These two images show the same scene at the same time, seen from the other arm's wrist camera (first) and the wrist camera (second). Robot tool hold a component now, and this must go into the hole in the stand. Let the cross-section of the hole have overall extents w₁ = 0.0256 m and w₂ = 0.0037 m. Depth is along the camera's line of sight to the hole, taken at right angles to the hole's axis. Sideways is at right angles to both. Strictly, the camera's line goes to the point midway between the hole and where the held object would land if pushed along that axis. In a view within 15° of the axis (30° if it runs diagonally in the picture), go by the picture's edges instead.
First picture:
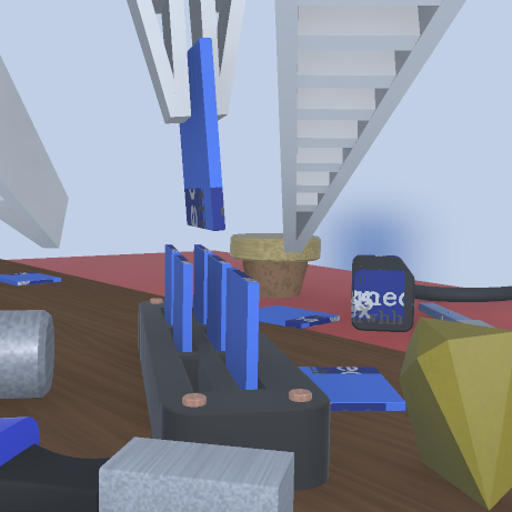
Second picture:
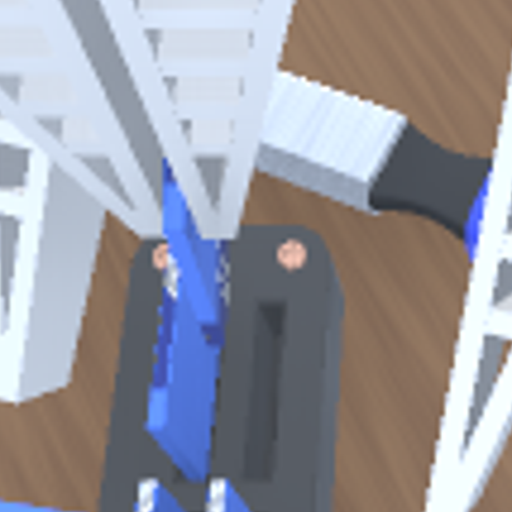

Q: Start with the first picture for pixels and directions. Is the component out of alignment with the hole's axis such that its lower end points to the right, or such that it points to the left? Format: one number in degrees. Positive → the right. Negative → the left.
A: 5
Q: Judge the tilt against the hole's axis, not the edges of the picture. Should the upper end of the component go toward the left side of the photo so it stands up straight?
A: No
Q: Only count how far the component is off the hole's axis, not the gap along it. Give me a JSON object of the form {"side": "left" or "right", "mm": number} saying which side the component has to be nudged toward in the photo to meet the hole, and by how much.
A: {"side": "left", "mm": 1.1}
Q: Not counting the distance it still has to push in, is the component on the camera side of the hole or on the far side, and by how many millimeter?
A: On the camera side, 6.5 mm.
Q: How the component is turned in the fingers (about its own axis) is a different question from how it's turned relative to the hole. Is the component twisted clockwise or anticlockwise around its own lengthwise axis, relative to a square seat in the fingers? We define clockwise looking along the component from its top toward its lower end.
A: anticlockwise
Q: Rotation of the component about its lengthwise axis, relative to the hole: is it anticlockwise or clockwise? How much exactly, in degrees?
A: anticlockwise, 5 deg
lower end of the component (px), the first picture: (204, 227)
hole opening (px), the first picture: (197, 371)
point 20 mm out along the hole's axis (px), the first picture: (198, 270)
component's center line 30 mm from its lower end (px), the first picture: (192, 62)
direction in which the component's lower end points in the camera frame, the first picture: [0.07, 0.99, 0.08]
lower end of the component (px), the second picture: (218, 254)
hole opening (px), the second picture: (262, 388)
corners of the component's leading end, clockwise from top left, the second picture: (211, 167), (227, 166), (226, 346), (208, 347)
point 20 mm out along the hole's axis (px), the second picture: (231, 333)
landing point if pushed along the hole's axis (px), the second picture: (264, 343)
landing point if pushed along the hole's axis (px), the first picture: (202, 381)
